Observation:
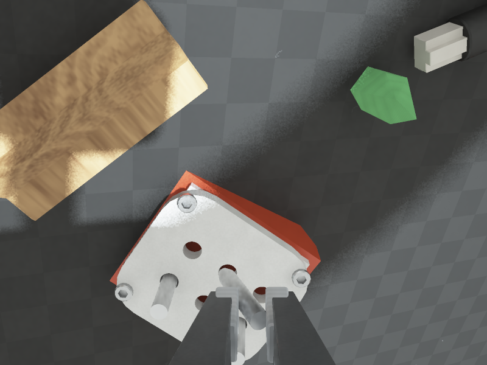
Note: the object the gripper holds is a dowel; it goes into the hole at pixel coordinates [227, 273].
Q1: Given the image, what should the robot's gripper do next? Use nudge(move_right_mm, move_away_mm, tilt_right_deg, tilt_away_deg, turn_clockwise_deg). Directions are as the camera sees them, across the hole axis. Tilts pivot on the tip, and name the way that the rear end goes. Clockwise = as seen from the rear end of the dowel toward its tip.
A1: nudge(1.2, 6.1, -22, 3, 0)
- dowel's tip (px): (223, 272)
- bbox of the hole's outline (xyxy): [218, 264, 237, 281]
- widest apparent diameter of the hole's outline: 19 px
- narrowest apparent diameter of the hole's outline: 17 px
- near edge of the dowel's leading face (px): (224, 268)
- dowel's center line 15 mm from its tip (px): (240, 295)
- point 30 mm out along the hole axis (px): (222, 322)
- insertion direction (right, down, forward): [0.02, -0.28, 0.96]
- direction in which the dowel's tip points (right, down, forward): [-0.36, -0.26, 0.90]
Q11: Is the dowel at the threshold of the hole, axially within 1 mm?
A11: no
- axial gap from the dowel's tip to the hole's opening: 12.0 mm
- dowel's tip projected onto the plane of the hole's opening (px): (225, 256)
